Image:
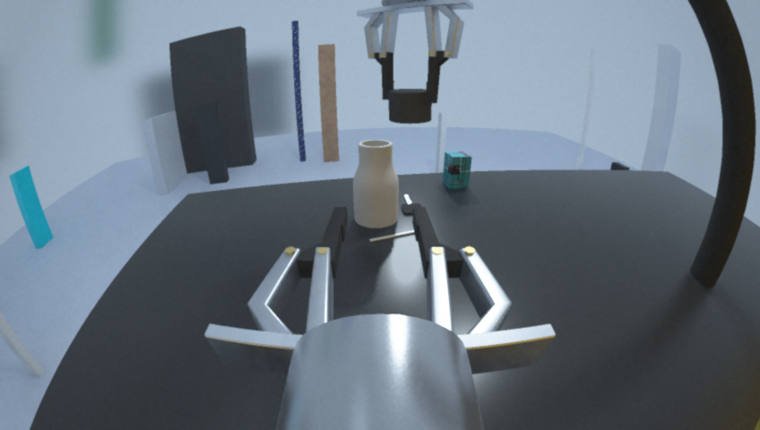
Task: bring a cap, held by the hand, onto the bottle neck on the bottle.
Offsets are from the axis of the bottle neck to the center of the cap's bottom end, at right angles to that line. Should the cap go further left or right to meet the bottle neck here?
left
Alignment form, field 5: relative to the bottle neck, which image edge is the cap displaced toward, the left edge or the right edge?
Right edge
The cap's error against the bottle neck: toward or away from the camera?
Toward
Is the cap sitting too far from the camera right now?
No
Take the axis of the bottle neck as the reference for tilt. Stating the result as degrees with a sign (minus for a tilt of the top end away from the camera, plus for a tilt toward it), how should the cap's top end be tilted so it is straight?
-3°
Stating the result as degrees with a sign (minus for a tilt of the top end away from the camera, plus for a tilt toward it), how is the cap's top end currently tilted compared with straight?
+3°
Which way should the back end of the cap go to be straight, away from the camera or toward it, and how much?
Away from the camera, 3 degrees.
